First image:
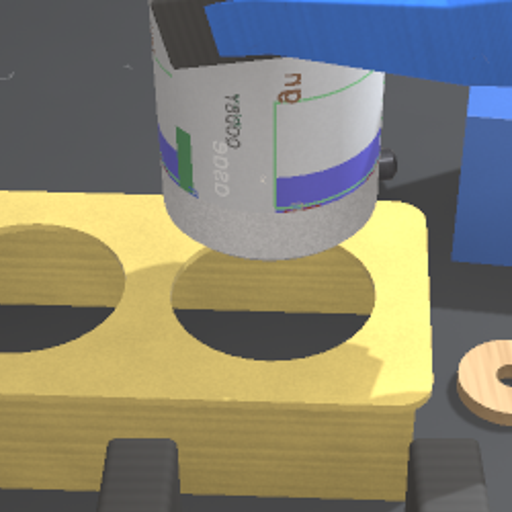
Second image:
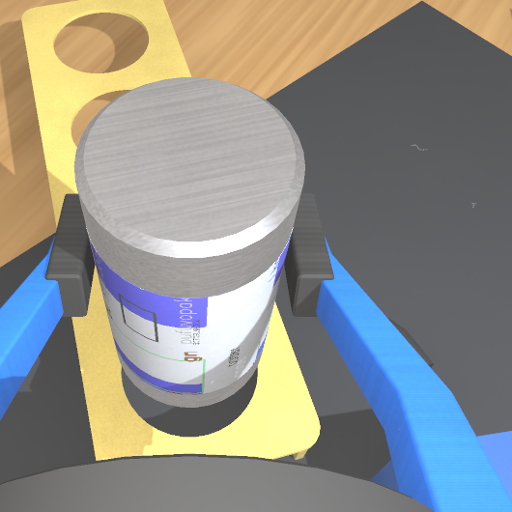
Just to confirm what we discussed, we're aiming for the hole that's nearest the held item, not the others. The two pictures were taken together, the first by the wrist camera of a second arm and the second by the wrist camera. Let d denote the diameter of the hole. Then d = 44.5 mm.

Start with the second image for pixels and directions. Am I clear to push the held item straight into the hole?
Yes. It's lined up and straight, so push it straight in.
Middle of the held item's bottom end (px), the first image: [270, 201]
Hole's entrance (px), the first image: [273, 292]
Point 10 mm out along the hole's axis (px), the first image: [272, 255]
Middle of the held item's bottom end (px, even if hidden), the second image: [189, 336]
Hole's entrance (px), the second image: [189, 367]
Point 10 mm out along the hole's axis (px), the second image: [189, 355]
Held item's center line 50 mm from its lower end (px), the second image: [189, 248]
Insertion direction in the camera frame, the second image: [0.00, 0.57, 0.82]
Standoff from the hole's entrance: 23.7 mm
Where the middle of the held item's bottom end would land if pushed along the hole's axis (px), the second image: [189, 365]
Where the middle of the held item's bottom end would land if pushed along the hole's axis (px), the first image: [271, 291]
